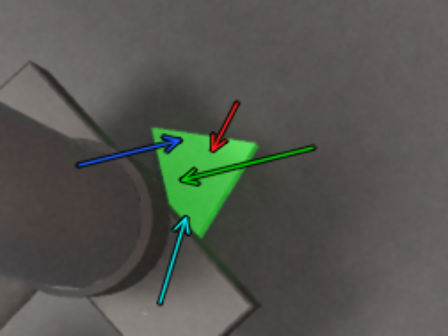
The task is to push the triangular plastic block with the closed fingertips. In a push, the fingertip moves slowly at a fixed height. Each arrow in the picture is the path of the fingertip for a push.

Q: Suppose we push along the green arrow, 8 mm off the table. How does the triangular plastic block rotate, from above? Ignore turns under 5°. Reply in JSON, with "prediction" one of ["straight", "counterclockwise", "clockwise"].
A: {"prediction": "counterclockwise"}
